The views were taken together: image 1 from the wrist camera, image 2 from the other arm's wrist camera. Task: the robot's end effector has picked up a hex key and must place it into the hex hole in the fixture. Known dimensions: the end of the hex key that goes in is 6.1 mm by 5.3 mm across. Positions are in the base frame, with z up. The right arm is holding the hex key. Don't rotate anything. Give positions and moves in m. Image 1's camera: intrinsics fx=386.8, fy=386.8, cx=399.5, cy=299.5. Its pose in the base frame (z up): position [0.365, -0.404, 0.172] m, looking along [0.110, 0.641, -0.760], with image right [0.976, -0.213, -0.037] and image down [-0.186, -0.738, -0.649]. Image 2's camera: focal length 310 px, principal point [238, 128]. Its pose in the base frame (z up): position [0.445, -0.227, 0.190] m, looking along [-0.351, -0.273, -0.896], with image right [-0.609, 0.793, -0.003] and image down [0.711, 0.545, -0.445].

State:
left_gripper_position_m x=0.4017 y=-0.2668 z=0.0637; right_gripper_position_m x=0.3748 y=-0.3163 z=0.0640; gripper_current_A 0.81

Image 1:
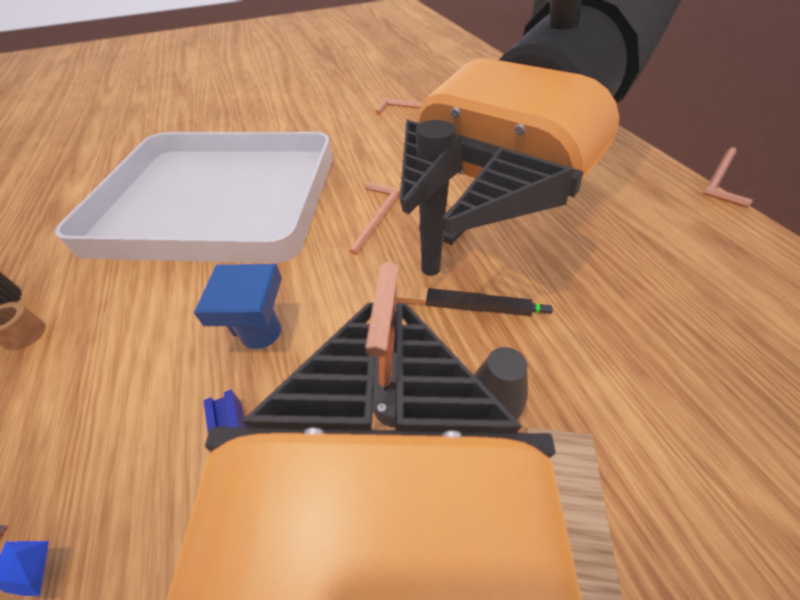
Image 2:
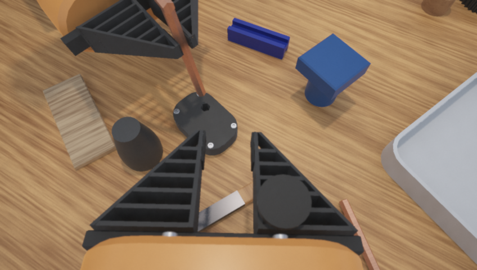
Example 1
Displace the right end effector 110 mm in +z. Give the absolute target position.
x=0.3748 y=-0.3163 z=0.1740

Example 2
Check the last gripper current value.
0.81 A

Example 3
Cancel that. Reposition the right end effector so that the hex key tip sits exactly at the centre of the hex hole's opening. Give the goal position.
x=0.3768 y=-0.3128 z=0.0521
